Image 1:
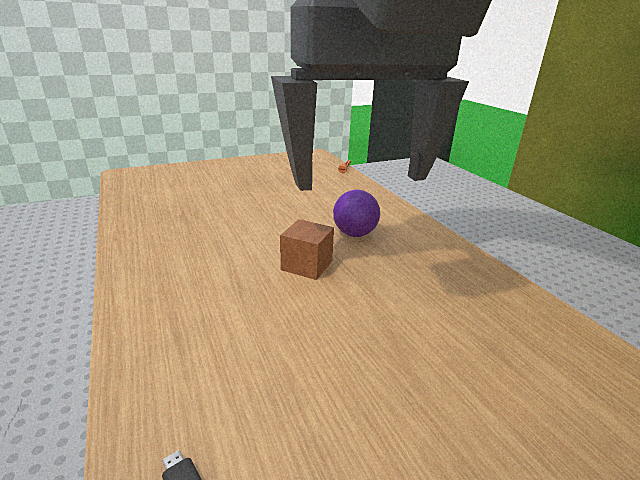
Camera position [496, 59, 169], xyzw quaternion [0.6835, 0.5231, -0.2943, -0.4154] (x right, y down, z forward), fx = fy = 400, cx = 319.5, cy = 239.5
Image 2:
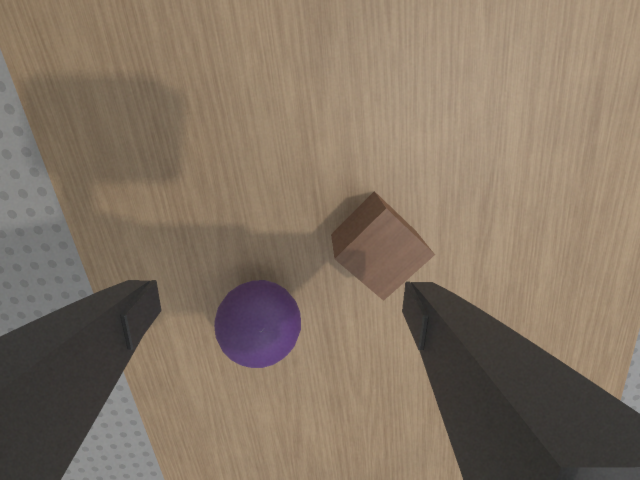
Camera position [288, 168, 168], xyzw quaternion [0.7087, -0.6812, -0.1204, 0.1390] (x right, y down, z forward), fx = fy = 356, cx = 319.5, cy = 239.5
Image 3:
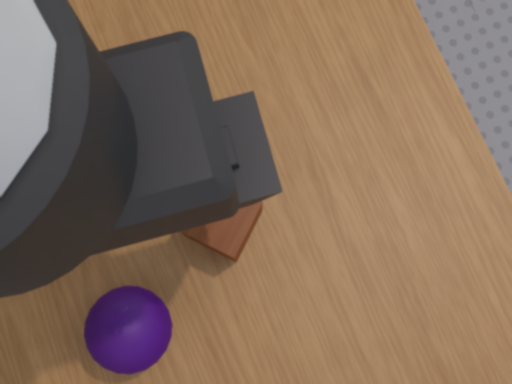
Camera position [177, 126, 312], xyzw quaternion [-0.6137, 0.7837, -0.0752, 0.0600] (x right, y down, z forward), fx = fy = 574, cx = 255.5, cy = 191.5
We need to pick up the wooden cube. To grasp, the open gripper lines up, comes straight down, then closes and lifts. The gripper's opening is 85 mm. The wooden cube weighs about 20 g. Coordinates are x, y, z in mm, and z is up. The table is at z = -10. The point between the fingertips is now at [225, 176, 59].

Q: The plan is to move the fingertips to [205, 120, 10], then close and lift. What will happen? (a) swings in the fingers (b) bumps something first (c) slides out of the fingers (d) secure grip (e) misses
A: c
